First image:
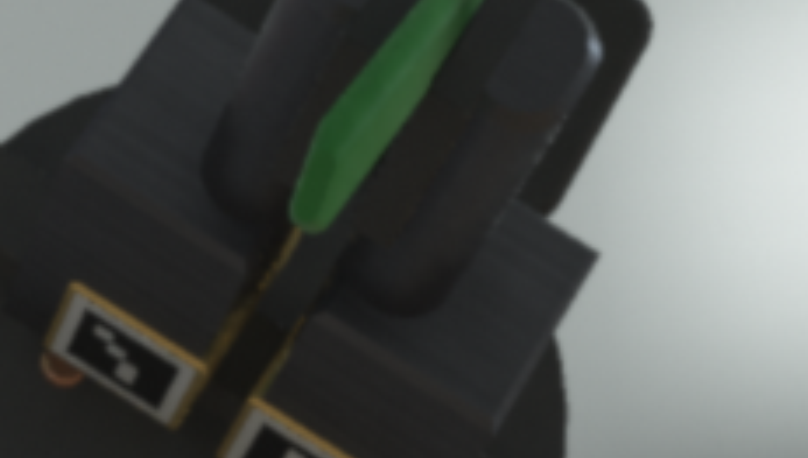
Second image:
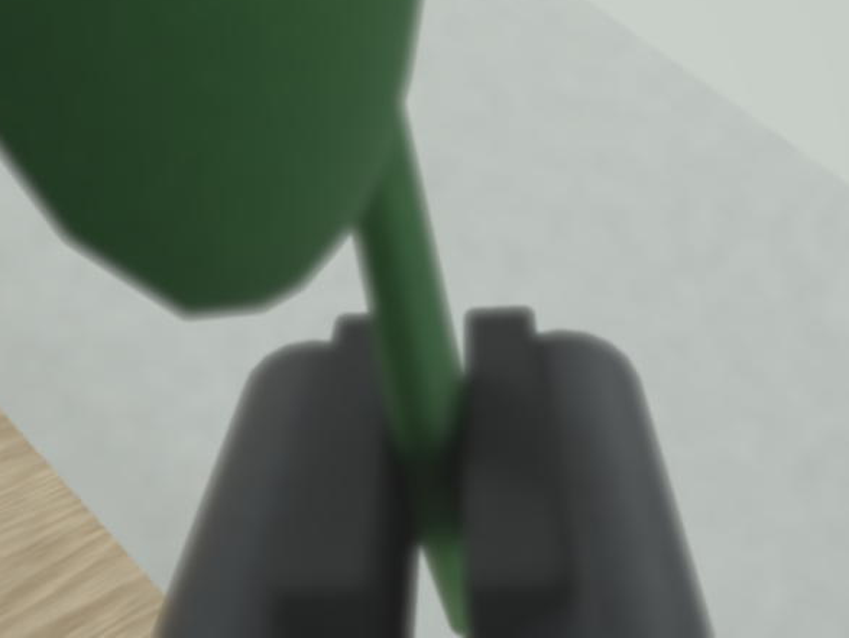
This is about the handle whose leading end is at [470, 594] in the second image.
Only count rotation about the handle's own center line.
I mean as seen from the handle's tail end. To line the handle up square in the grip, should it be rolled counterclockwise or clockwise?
counterclockwise
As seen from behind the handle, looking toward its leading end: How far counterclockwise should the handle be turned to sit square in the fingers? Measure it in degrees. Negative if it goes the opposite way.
11
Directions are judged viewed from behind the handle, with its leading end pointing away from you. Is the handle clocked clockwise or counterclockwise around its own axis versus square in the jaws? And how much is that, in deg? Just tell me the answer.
clockwise, 11 degrees
